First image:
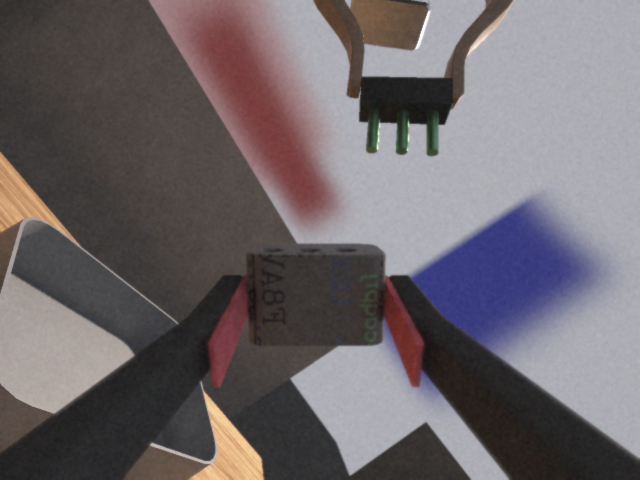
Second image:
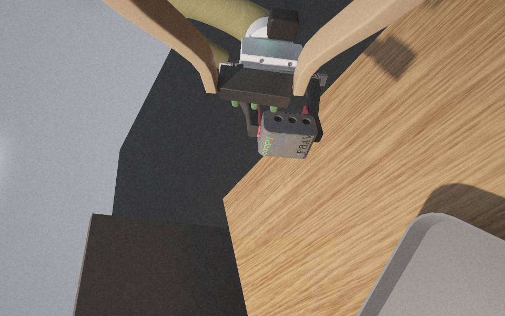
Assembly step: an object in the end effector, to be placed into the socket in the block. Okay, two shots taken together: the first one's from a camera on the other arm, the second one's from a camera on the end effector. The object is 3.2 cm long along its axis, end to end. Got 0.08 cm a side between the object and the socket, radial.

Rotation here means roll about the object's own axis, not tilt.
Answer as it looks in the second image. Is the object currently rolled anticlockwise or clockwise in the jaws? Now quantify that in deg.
7° clockwise
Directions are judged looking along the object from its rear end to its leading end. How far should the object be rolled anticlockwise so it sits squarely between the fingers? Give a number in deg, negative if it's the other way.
7
